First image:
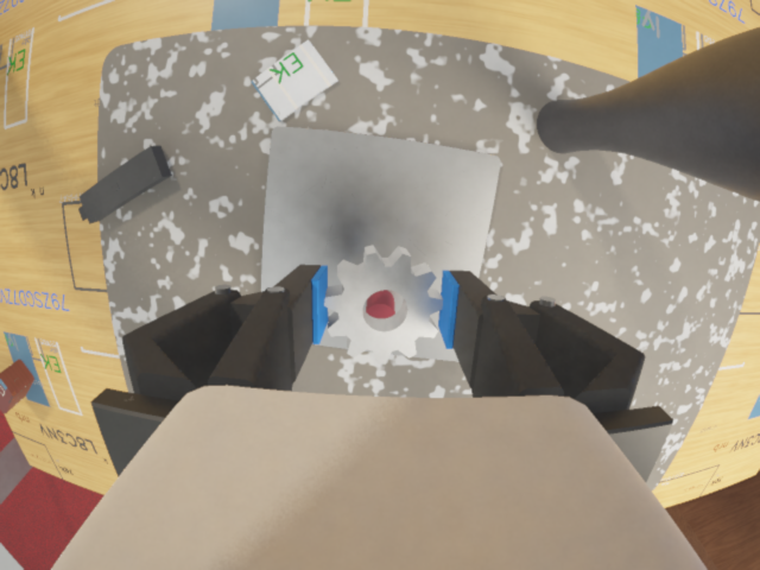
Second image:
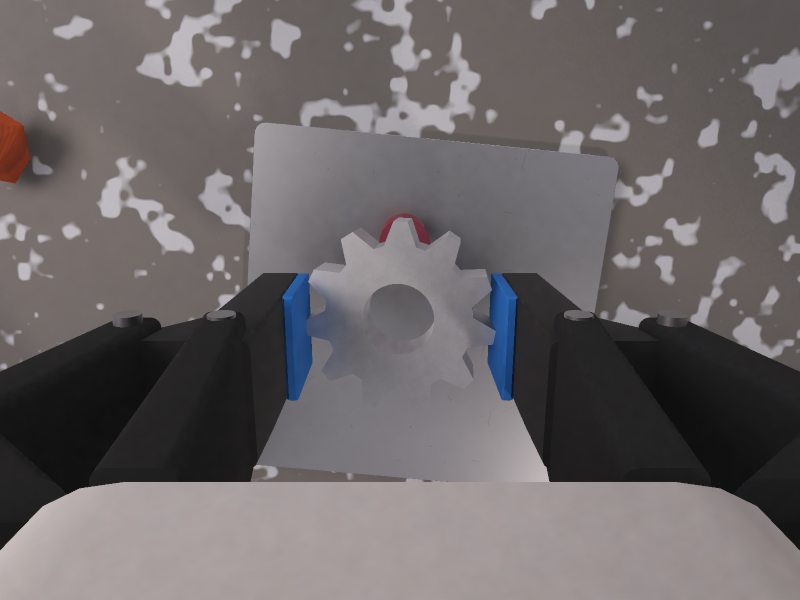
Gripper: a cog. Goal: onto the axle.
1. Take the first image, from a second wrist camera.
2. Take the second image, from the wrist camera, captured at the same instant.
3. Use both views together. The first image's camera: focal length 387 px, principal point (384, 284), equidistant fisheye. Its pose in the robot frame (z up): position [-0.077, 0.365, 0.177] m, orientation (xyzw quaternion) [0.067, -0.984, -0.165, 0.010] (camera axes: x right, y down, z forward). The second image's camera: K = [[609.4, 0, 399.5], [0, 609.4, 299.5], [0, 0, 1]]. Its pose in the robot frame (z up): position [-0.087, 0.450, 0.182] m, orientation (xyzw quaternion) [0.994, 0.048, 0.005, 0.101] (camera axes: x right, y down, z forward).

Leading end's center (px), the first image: (382, 299)
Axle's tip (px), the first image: (380, 318)
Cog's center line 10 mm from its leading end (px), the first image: (384, 309)
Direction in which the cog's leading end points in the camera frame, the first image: [-0.10, -0.33, 0.94]
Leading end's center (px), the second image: (402, 308)
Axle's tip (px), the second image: (404, 243)
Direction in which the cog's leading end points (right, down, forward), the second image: [0.10, -0.20, 0.97]
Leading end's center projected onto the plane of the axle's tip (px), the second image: (402, 296)
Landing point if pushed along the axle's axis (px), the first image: (382, 287)
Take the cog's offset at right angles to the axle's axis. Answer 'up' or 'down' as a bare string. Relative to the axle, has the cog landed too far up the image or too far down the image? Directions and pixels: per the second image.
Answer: down
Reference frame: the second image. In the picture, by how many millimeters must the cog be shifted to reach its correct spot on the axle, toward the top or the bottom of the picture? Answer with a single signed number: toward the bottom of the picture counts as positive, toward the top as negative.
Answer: -13.9 mm
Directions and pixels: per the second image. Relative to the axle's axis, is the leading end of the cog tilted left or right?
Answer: Right
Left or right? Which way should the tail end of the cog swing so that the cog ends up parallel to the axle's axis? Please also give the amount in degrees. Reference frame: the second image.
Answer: Right, 6°
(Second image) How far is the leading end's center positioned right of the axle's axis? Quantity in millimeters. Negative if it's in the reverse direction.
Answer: -0.5
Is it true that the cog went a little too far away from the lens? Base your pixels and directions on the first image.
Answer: No
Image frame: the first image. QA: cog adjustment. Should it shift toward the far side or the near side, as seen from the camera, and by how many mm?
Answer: Far side, 13.9 mm
